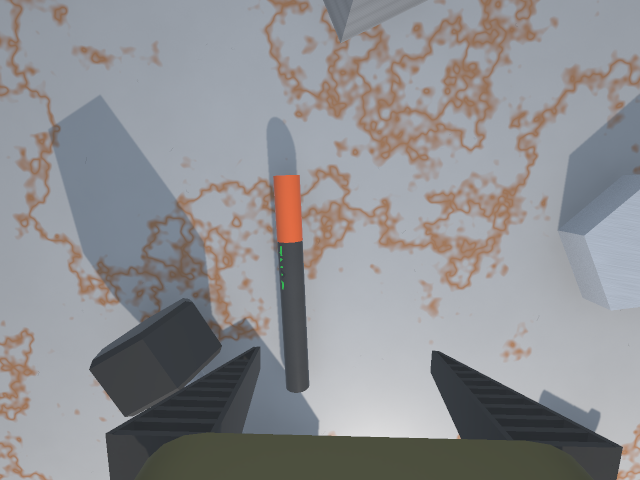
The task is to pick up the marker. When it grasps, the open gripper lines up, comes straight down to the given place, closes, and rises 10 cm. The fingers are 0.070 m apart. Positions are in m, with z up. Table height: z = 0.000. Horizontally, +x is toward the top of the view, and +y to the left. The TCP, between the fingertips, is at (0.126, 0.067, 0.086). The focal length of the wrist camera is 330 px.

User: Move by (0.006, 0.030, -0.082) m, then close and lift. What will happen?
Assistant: It's held firmly, and lifts cleanly.

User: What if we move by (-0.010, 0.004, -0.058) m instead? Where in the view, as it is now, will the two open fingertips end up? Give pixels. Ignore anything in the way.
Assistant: (273, 321) and (392, 324)

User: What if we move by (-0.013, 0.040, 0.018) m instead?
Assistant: (143, 415) and (334, 419)

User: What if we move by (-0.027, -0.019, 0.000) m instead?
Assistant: (307, 416) and (473, 420)

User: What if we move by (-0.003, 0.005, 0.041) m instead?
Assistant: (215, 438) and (456, 444)

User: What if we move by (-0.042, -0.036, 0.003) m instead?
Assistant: (348, 452) and (514, 456)

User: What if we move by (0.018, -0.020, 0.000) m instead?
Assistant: (308, 315) and (483, 319)

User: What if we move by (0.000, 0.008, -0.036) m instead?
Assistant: (257, 321) and (392, 324)

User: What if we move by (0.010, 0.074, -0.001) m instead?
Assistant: (79, 332) and (249, 336)
